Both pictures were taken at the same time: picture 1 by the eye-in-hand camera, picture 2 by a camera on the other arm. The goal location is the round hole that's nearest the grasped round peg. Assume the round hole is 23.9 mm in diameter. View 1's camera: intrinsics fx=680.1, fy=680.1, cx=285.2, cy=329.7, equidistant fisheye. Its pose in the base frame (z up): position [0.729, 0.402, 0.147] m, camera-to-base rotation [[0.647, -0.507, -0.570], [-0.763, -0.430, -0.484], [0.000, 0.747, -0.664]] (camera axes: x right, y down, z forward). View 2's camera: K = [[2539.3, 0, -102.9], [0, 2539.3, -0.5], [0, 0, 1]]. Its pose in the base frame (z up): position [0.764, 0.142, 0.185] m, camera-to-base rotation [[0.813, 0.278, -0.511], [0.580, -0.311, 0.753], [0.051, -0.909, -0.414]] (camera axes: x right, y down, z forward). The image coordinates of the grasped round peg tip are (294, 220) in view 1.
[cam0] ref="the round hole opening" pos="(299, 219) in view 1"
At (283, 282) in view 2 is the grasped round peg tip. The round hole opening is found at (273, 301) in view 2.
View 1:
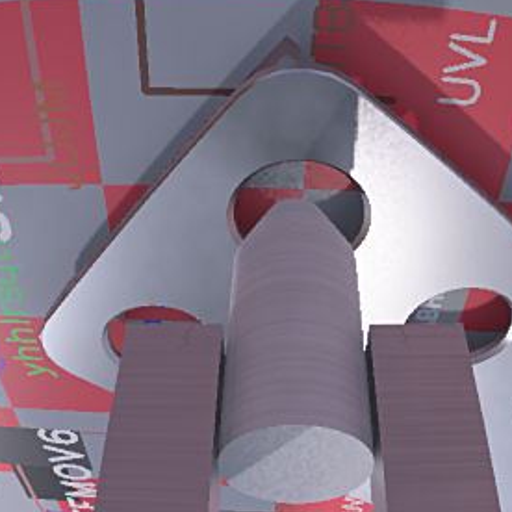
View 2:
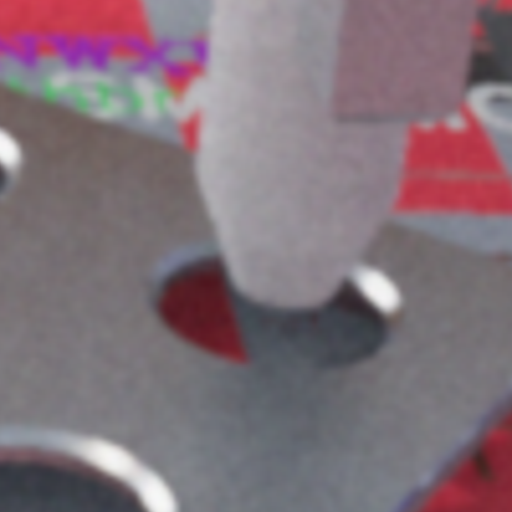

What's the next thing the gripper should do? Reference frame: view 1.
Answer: It's lined up and straight, so push it straight in.
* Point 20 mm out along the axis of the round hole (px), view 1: (301, 299)
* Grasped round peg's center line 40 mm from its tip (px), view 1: (295, 407)
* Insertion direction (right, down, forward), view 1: [0.00, -0.75, 0.66]
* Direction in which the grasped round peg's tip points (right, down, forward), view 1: [0.01, -0.75, 0.66]
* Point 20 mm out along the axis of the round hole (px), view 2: (295, 127)
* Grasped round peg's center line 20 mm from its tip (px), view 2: (306, 107)
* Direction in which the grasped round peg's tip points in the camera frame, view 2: [-0.05, 0.91, 0.41]
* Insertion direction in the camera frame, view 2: [-0.05, 0.91, 0.41]
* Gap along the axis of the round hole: 1.7 mm
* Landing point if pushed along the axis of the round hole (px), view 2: (281, 296)
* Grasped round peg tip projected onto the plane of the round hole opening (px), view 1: (294, 214)
